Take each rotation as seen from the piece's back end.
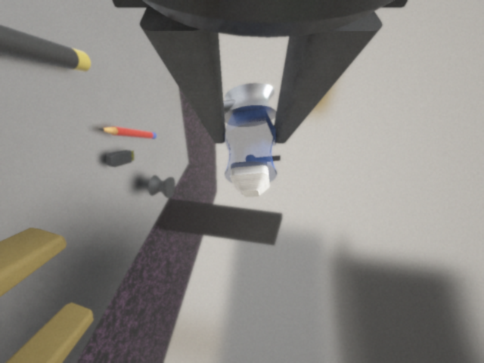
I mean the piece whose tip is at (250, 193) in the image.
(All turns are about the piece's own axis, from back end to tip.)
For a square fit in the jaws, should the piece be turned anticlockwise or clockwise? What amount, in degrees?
anticlockwise, 10.4°
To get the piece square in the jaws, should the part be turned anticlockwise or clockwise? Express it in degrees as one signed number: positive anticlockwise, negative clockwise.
10.4
